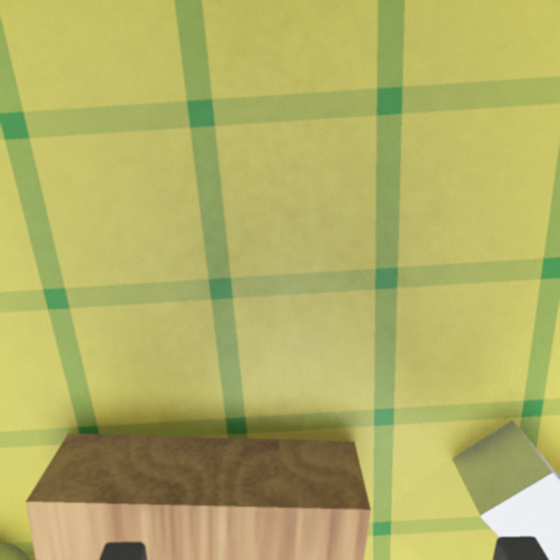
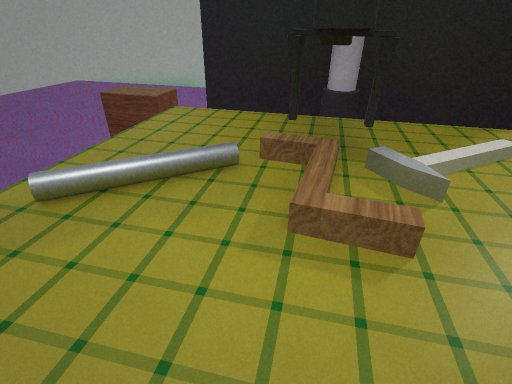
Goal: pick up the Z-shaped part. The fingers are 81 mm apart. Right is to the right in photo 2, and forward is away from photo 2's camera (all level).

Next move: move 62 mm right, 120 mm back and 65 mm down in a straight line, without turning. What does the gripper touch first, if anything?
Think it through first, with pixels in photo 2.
Path of the gripper's tip: (329, 121) to (410, 223)
Height above the table: 49 mm to -16 mm
After 46 mm, a finger hits the Z-shaped part at (314, 142).
Answer: The Z-shaped part
